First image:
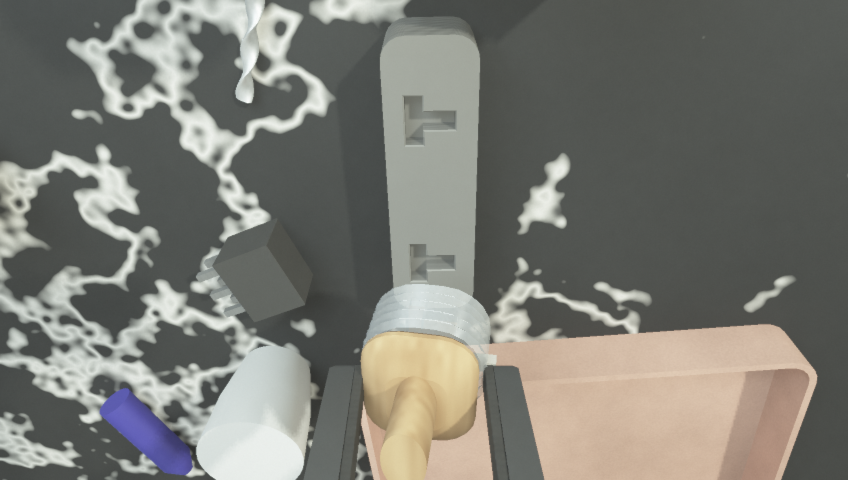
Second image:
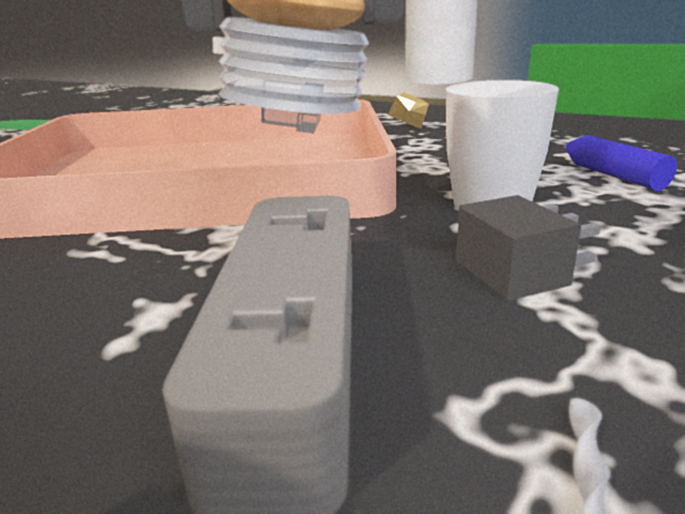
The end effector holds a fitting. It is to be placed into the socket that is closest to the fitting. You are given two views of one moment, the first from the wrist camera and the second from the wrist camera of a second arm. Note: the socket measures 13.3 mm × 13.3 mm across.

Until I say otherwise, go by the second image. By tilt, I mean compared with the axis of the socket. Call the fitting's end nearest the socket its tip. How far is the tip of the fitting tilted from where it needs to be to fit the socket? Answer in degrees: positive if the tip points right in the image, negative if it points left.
-9°
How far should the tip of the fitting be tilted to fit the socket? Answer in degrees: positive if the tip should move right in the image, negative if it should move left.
+9°
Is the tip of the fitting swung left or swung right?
It's swung left.
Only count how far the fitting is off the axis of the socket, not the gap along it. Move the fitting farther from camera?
No
